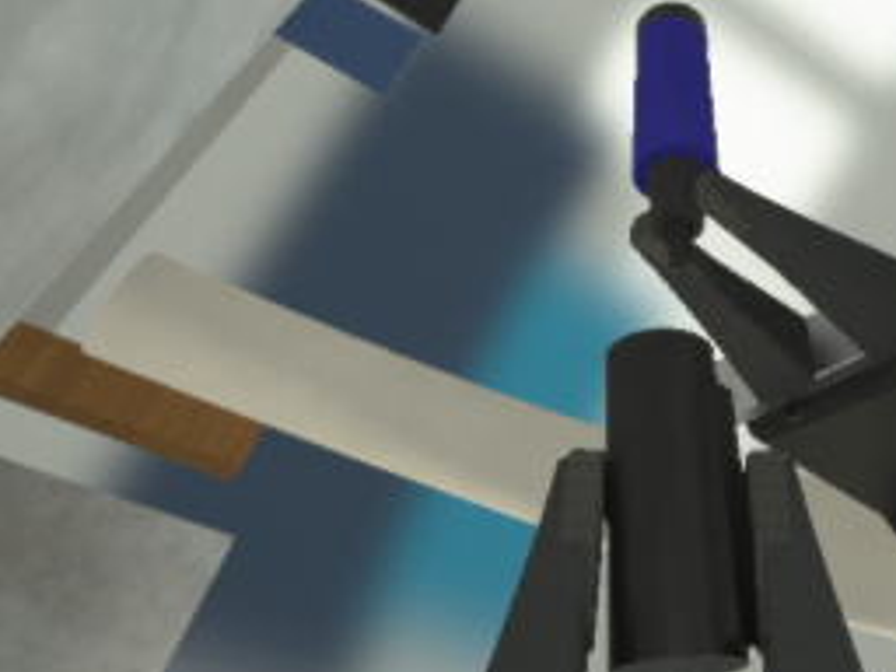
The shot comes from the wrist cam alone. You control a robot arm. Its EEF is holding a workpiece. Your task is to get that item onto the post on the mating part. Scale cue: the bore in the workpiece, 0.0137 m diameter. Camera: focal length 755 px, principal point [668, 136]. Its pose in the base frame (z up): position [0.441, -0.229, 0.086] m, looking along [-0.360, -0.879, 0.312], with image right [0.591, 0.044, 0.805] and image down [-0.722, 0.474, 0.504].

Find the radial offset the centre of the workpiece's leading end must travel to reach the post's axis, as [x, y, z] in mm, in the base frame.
[-3.5, -1.4, 7.3]

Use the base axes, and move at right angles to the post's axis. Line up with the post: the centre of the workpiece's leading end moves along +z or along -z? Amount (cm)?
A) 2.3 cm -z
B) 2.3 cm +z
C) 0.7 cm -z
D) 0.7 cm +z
D

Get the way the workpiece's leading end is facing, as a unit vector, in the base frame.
[0.24, -0.95, -0.20]

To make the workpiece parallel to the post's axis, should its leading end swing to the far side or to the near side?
far side

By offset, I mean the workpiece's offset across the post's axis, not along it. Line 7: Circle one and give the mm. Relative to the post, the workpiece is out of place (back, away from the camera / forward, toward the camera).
Forward, toward the camera, 7 mm

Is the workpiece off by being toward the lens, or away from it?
Toward the lens, 7 mm.

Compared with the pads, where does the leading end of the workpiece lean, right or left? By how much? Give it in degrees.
left, 4 degrees

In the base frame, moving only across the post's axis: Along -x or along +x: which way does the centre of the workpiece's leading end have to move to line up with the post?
-x

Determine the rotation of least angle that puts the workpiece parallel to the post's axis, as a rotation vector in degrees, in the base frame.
[-6, -1, -3]

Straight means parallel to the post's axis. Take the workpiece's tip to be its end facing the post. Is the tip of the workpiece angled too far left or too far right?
Too far left

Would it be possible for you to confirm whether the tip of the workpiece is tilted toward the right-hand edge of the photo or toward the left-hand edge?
It is tilted toward the left-hand edge.
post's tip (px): [678, 264]
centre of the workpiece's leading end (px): [659, 354]
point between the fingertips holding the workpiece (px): [675, 462]
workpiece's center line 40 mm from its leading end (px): [678, 658]
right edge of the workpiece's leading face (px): [713, 350]
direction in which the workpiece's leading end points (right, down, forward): [-0.07, -0.72, 0.69]
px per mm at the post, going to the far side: 3.5
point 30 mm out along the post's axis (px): [683, 411]
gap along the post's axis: 2.4 cm
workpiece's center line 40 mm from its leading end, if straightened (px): [661, 650]
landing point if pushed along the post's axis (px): [658, 238]
